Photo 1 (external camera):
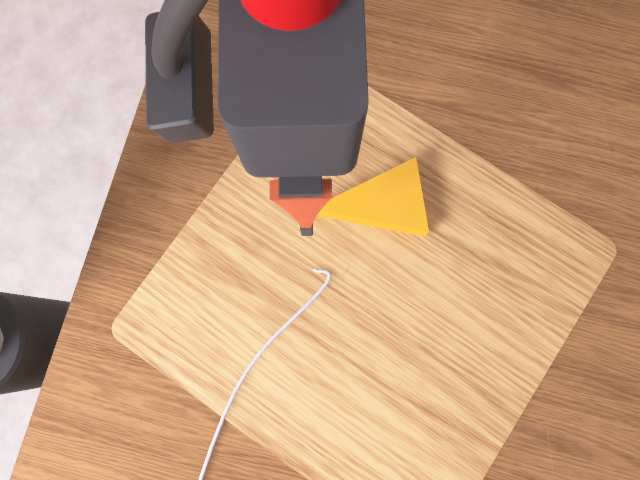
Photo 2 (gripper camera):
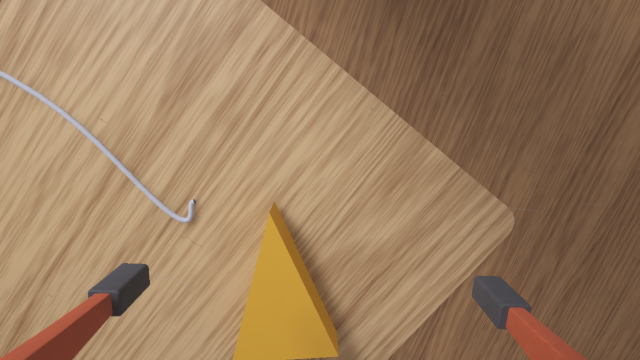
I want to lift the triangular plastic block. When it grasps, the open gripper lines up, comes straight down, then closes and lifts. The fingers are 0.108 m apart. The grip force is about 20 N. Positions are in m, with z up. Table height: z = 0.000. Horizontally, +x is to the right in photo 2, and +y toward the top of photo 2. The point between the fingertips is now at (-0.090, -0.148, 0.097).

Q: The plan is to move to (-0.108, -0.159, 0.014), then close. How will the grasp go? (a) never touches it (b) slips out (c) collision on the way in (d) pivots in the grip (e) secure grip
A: e

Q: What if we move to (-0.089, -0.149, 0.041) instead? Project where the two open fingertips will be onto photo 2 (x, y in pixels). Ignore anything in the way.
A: (208, 220) and (422, 227)

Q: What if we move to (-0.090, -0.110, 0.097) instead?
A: (136, 163) and (484, 176)
